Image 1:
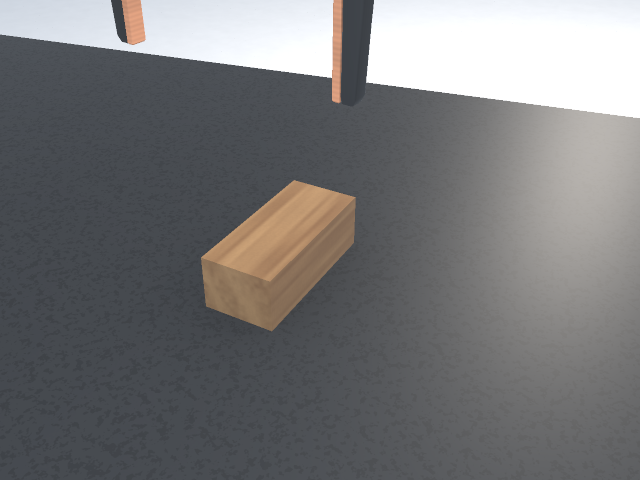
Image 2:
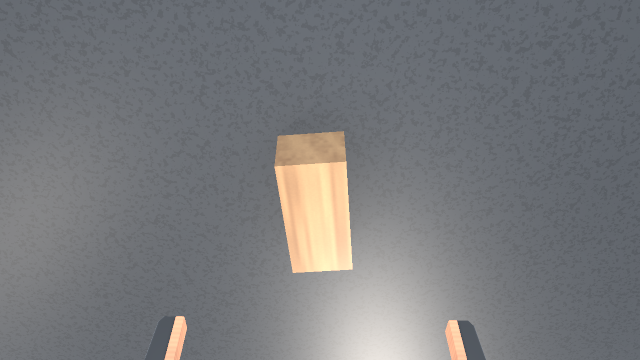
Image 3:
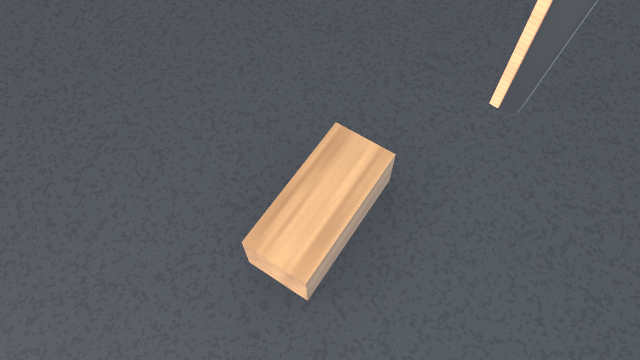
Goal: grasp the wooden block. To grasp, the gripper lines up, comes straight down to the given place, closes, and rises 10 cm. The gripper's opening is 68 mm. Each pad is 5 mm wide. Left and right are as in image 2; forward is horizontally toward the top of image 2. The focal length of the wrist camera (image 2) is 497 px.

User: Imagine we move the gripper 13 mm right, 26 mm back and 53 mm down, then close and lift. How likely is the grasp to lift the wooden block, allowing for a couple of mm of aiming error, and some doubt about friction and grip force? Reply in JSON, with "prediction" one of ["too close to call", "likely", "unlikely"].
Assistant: {"prediction": "unlikely"}

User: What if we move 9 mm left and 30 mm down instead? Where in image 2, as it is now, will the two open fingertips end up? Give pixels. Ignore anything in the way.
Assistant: (178, 238) and (398, 241)

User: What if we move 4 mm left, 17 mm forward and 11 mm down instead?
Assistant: (167, 245) and (433, 249)

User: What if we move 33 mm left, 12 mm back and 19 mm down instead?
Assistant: (97, 294) and (320, 297)
